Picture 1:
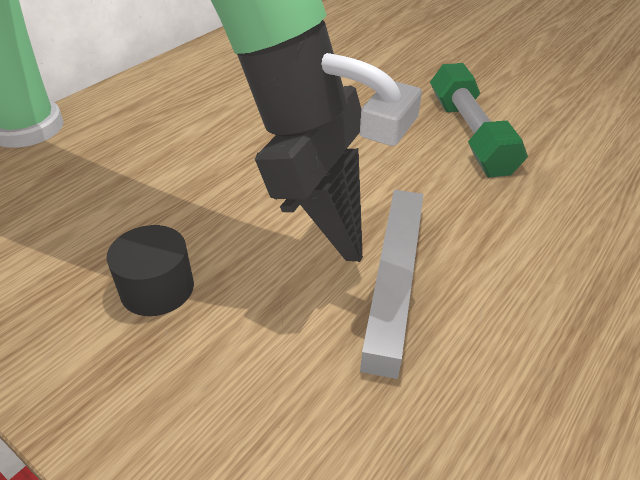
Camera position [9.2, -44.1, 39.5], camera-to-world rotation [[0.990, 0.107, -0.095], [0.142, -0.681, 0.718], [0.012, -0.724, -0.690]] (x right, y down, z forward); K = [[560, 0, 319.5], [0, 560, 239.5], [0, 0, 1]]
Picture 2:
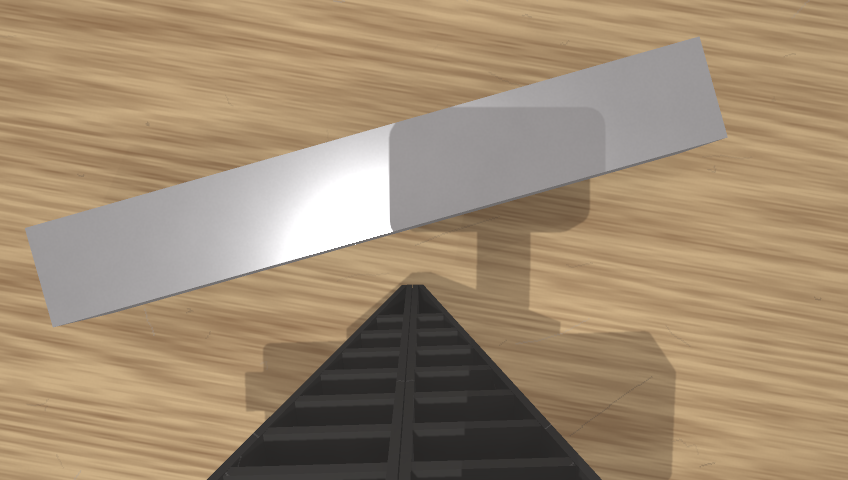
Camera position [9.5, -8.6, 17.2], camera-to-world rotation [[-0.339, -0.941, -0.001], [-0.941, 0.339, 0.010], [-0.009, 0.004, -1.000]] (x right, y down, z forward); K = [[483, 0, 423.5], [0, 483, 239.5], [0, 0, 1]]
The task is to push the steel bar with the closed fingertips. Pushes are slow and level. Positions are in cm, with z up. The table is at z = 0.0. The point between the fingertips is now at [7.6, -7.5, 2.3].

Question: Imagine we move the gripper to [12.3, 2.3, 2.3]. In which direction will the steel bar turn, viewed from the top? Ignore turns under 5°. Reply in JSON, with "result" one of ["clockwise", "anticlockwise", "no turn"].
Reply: {"result": "clockwise"}

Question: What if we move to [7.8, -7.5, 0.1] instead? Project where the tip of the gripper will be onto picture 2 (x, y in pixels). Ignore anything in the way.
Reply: [413, 292]

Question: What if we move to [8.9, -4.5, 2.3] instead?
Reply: [308, 302]
